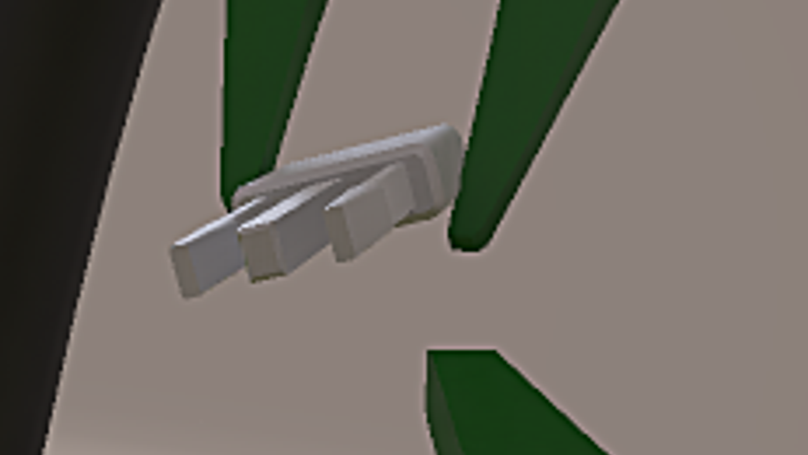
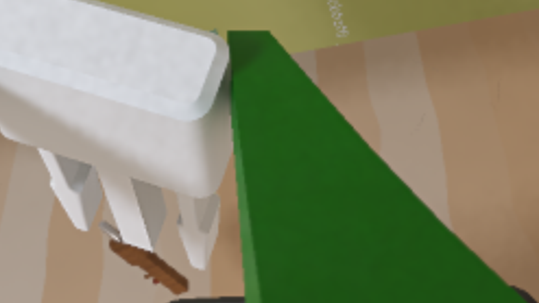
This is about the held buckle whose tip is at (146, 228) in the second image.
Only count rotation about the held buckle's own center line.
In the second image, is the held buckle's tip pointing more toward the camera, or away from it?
away
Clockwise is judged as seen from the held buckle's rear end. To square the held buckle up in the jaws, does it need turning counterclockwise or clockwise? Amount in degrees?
counterclockwise, 19°
